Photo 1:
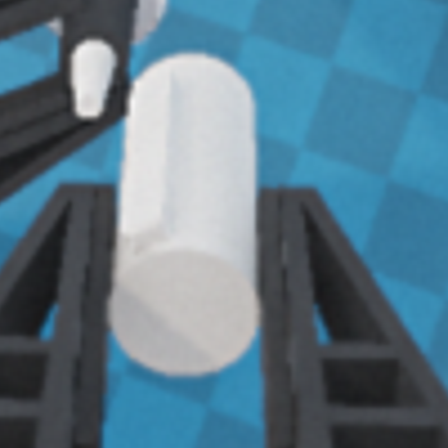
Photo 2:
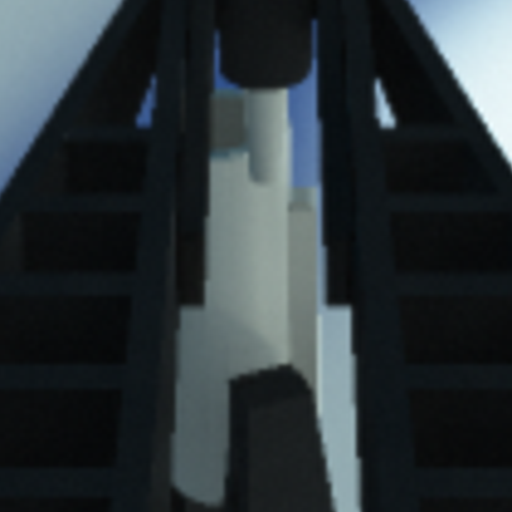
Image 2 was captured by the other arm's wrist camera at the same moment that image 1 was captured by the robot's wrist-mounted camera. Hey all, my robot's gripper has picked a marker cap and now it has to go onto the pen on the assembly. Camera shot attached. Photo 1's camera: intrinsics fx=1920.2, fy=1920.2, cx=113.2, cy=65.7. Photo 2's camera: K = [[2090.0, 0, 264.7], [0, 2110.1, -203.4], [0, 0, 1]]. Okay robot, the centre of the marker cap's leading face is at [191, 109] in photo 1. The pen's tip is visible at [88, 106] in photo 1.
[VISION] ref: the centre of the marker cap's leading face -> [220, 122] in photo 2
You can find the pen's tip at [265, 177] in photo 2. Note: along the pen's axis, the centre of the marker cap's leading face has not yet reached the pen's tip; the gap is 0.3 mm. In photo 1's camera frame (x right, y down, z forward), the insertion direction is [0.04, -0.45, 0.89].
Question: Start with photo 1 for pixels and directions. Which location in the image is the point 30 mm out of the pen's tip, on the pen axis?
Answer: [69, 274]
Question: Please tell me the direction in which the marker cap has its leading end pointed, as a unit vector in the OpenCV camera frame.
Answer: [0.05, -0.43, 0.90]
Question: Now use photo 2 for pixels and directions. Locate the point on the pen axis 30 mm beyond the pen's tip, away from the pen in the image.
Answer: [265, 474]
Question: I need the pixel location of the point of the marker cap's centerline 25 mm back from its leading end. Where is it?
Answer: [227, 364]
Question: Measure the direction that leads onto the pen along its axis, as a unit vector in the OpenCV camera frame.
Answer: [0.00, -0.93, -0.37]
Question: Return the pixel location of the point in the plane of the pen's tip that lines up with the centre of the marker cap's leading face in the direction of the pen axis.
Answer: [220, 119]
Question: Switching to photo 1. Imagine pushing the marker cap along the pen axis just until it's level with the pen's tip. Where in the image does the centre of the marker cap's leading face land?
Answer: [191, 108]
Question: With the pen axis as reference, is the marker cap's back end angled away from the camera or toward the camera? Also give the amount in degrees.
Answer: toward, 1°
